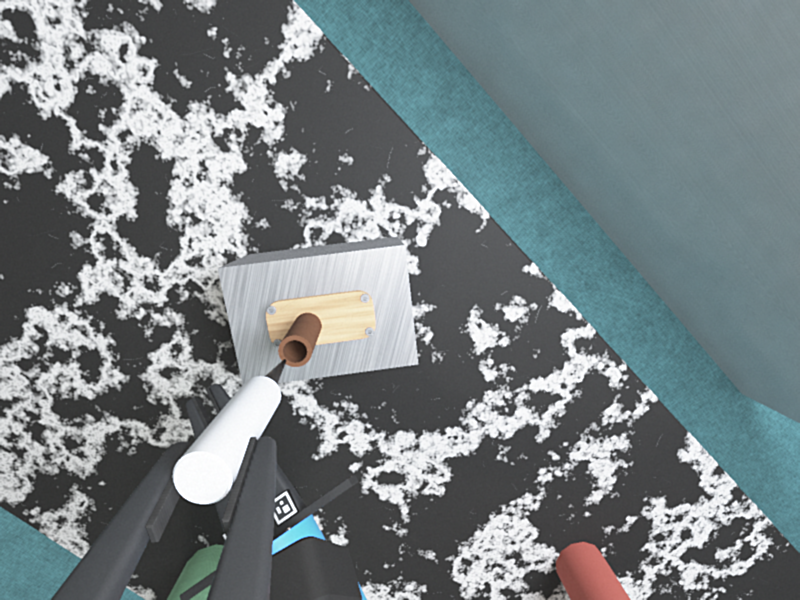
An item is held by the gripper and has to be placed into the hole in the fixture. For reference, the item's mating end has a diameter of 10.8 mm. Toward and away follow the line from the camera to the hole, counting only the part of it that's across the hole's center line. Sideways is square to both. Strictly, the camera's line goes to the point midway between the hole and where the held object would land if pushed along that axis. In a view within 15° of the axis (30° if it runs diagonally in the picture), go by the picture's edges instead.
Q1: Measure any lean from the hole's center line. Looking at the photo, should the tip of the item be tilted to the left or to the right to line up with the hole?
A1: To the left.

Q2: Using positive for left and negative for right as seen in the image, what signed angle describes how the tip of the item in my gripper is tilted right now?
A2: -3°

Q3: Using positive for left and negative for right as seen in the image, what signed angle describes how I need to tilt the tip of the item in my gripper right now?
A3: 3°

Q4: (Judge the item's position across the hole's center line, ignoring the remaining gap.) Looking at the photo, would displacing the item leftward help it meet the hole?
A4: No

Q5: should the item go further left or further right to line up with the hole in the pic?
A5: further right

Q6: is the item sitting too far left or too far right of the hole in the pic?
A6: too far left

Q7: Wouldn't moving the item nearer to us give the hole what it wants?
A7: Yes
